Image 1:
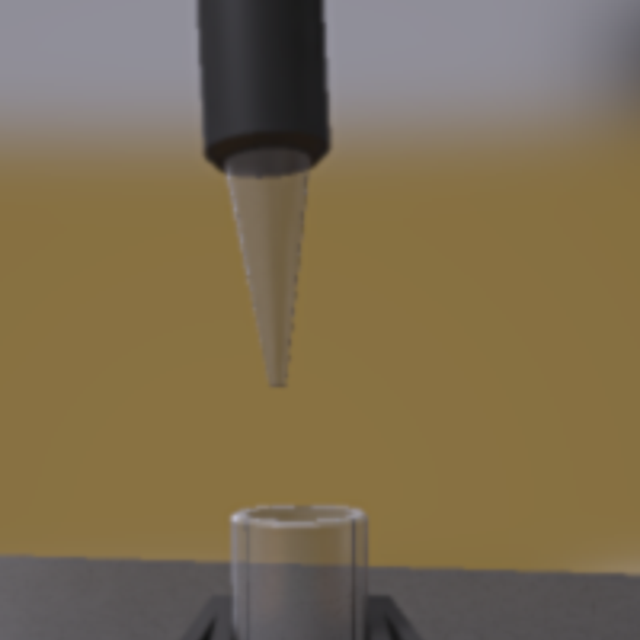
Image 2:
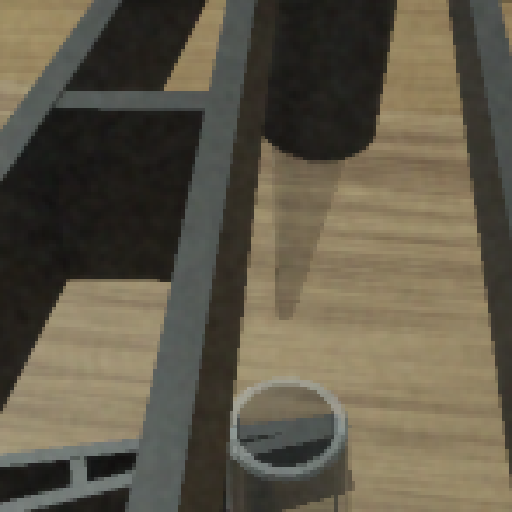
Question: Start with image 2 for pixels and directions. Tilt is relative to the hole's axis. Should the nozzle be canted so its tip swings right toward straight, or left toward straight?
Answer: Right
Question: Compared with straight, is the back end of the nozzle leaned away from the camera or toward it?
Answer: Away from the camera
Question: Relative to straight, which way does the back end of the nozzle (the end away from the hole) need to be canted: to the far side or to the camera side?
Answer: Camera side
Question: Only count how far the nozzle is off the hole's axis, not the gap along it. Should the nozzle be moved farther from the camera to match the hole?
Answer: No
